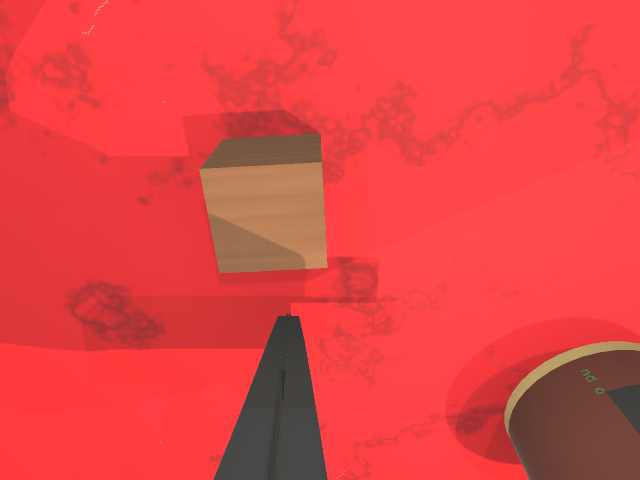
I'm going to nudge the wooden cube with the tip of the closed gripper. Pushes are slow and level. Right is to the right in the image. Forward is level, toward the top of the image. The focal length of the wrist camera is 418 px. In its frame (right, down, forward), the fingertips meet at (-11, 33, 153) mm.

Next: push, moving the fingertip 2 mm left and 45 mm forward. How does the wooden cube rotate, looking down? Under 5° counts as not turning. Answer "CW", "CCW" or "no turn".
no turn

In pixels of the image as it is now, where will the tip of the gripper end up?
(277, 218)

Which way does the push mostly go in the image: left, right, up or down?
up
